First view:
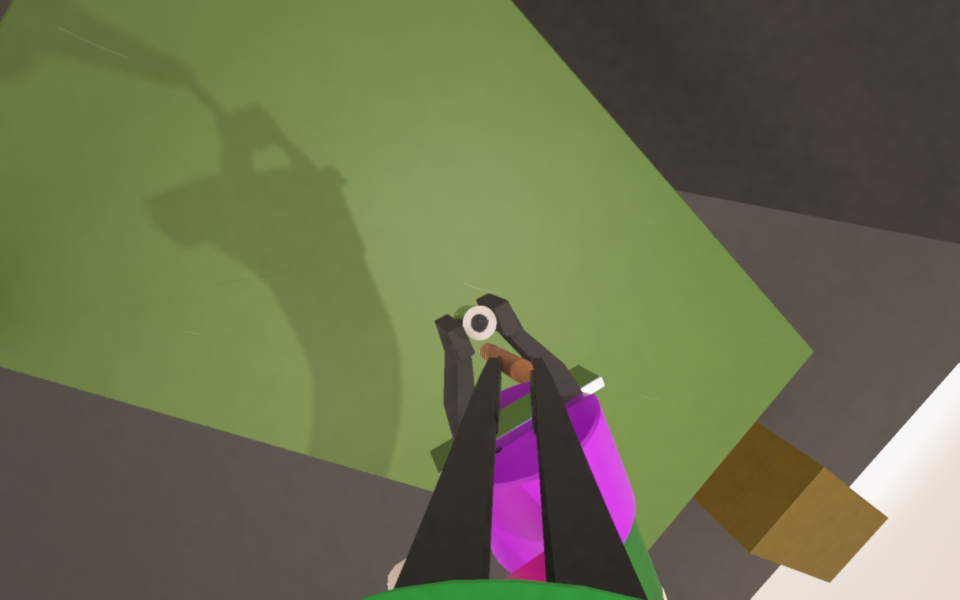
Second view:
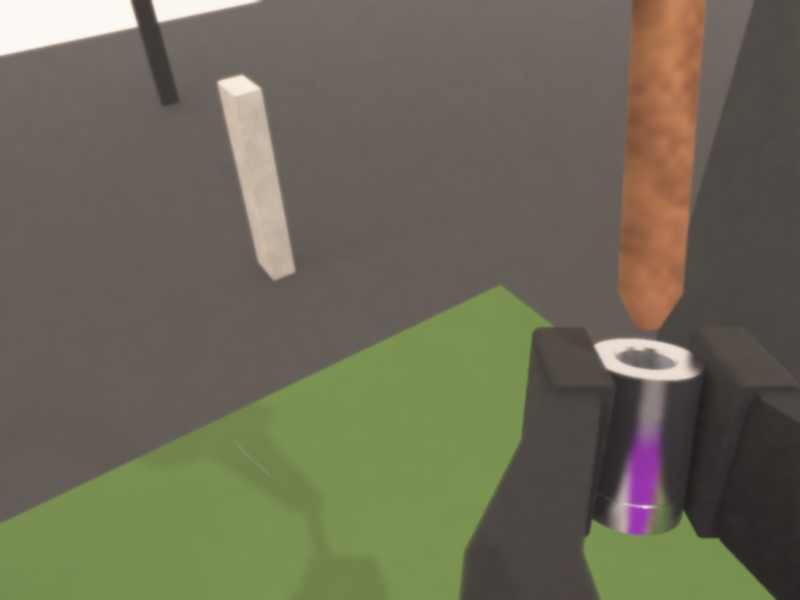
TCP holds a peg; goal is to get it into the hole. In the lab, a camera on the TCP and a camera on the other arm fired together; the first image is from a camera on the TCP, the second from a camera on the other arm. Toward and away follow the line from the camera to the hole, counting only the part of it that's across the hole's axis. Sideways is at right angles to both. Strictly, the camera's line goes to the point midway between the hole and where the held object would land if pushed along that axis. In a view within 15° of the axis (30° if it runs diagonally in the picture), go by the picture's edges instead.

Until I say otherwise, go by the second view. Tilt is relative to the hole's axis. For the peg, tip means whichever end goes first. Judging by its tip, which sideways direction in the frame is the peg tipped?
Right
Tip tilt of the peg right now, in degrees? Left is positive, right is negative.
-3°
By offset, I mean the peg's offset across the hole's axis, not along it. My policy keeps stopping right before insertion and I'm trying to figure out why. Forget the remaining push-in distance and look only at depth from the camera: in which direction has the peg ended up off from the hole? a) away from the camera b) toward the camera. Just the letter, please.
b
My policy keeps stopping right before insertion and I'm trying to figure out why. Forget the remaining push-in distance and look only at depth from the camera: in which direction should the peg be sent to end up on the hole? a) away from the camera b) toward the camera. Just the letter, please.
a
